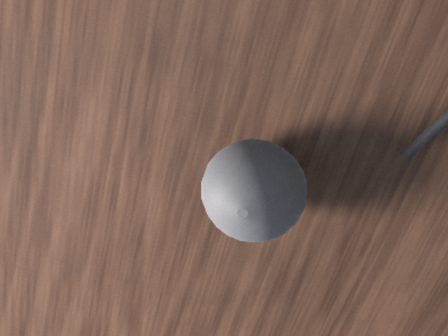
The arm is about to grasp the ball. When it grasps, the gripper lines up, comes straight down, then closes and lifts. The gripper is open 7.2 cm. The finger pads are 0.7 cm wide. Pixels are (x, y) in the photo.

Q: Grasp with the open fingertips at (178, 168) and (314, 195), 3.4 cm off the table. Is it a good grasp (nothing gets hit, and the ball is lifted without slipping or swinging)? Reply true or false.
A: true
